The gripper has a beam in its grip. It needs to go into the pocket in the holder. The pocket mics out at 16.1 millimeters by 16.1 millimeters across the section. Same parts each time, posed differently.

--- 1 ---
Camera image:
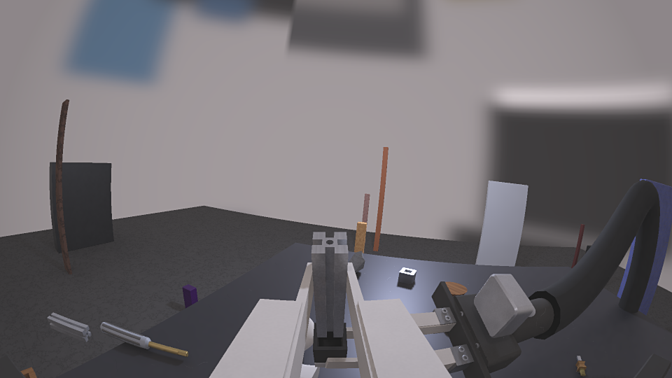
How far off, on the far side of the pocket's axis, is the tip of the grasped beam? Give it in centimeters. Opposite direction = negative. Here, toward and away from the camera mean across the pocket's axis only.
0.0
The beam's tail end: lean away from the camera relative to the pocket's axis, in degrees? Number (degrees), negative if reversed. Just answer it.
0.0
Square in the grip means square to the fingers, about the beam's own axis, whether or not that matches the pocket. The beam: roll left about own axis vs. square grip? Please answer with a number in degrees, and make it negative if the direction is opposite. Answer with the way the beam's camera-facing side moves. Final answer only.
0.0
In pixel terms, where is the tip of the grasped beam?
(330, 327)
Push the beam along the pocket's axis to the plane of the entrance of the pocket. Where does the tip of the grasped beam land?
(330, 335)

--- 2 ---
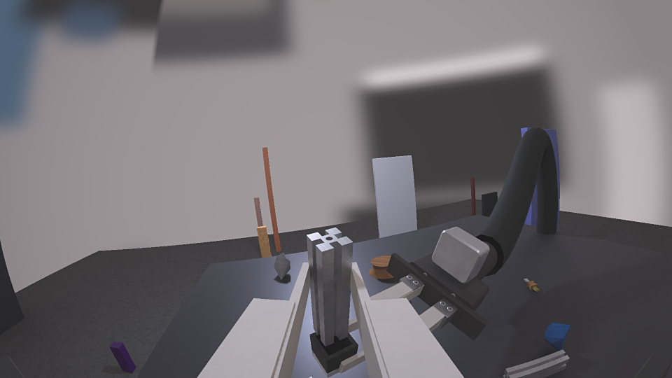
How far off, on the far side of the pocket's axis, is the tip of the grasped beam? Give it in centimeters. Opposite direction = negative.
0.3
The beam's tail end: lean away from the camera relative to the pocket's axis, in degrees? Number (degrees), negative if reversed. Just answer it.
6.0
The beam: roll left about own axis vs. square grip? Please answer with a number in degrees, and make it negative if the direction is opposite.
-28.5
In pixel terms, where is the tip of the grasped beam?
(330, 333)
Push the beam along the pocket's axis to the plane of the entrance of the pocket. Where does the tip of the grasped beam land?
(330, 335)

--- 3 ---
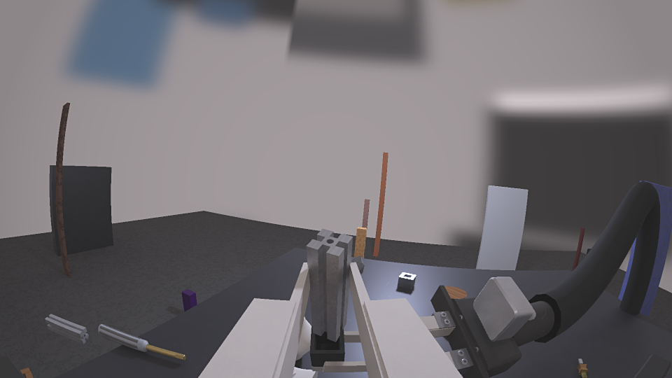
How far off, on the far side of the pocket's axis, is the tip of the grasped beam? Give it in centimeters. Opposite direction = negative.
0.1
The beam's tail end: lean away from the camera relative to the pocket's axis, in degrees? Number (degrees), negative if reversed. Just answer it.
0.0
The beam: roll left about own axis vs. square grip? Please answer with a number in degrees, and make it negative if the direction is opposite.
26.1
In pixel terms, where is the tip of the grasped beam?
(329, 328)
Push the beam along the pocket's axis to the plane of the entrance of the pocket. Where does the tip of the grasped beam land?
(329, 337)

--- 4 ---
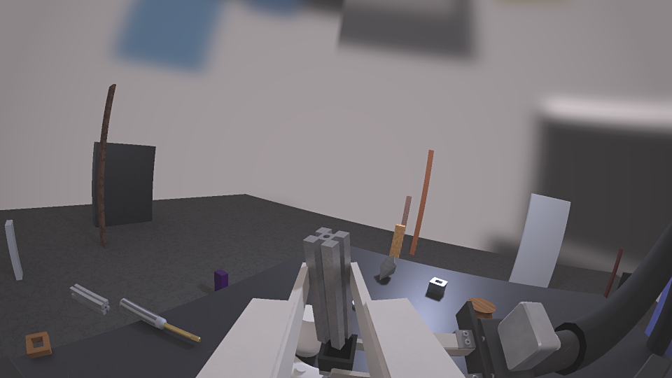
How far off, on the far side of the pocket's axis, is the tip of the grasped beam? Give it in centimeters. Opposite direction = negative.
0.1
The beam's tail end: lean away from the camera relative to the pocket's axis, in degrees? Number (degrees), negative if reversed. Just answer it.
10.7
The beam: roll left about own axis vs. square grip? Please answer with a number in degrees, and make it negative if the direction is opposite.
32.2
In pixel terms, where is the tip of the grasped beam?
(335, 336)
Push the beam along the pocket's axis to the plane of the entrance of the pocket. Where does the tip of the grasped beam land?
(335, 344)

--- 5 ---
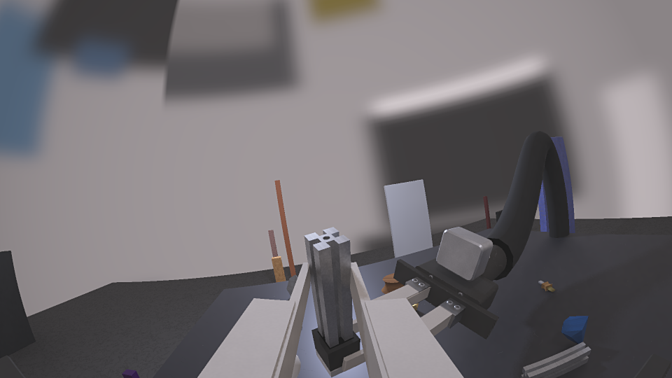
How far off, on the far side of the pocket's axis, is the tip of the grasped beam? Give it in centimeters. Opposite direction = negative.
0.0
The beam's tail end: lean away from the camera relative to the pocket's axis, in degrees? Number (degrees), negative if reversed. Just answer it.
0.0
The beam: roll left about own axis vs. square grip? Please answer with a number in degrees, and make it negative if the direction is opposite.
-27.8
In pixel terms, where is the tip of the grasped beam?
(335, 334)
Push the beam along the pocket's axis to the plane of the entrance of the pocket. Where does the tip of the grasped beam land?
(335, 334)

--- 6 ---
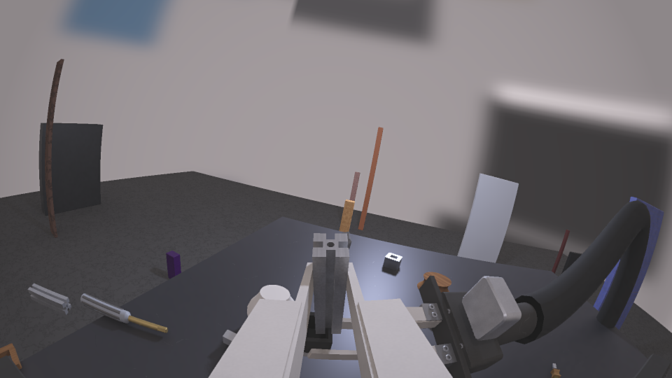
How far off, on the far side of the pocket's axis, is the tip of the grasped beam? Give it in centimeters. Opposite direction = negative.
0.3
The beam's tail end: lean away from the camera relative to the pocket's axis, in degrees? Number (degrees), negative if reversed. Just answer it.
1.7
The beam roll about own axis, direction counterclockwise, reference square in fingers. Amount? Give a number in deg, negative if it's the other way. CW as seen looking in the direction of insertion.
0.5
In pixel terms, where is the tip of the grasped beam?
(328, 323)
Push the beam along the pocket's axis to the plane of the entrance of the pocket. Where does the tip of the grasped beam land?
(327, 324)
